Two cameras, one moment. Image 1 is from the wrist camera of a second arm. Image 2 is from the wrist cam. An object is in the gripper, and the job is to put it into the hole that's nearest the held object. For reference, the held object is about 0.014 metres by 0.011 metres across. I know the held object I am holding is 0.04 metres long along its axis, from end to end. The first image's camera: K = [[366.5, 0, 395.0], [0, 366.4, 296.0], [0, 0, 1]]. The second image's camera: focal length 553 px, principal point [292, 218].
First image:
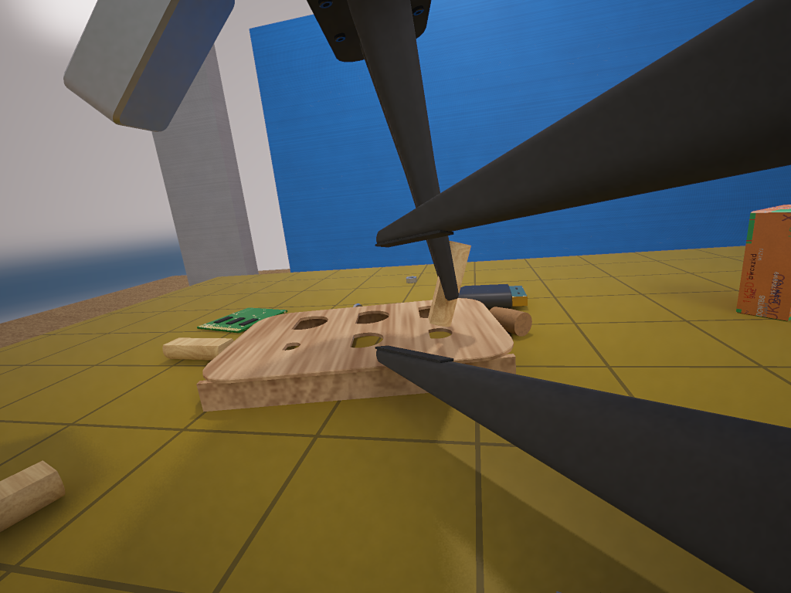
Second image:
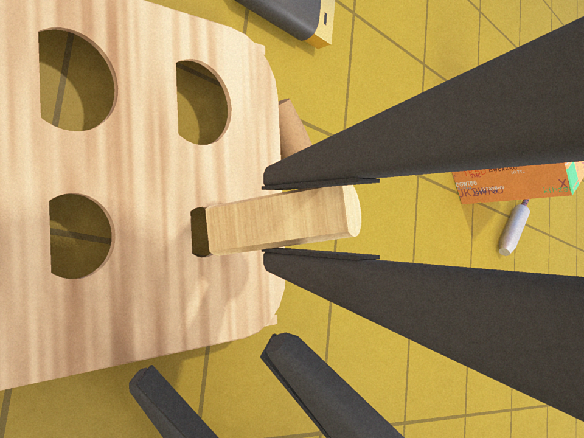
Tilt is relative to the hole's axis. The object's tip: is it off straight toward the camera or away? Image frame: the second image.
Toward, by 18°.
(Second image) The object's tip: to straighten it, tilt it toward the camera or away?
Away, by 18°.
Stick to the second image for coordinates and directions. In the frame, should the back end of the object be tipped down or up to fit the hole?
down
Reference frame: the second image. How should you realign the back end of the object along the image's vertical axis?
Tilt it down
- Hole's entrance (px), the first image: [437, 333]
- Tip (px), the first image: [436, 322]
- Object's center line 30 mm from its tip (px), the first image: [451, 262]
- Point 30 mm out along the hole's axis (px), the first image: [433, 274]
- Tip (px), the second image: [215, 230]
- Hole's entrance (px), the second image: [203, 232]
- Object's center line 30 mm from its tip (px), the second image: [314, 214]
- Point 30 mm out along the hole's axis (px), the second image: [277, 227]
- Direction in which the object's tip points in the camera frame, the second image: [-0.89, 0.15, 0.43]
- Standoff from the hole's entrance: 6 mm
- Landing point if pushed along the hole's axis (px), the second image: [203, 231]
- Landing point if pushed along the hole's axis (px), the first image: [437, 333]
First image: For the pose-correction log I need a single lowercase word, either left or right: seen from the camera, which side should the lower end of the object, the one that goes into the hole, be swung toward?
right
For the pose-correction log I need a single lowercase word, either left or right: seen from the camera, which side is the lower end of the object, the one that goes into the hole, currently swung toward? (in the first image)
left
